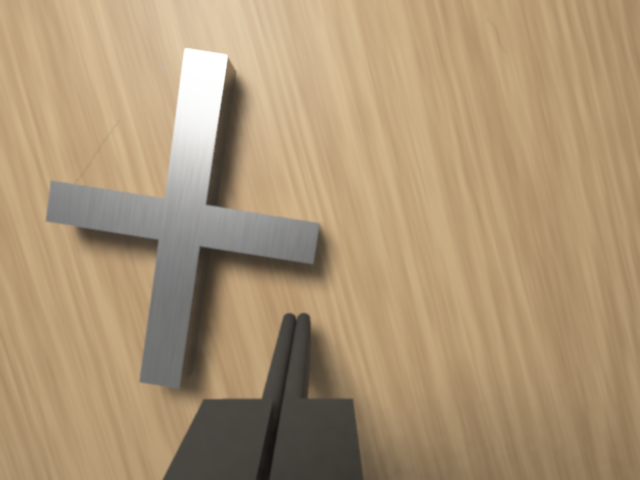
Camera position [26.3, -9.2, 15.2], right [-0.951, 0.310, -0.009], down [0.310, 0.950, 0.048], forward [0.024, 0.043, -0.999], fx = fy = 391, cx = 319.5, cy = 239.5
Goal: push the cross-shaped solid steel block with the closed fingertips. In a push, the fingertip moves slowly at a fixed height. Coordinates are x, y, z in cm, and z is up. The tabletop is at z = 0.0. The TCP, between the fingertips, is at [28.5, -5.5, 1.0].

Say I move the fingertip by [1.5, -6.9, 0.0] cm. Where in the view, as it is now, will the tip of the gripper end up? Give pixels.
[199, 166]

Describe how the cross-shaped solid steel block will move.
It slides, and turns counterclockwise by about 40° (seen from above).
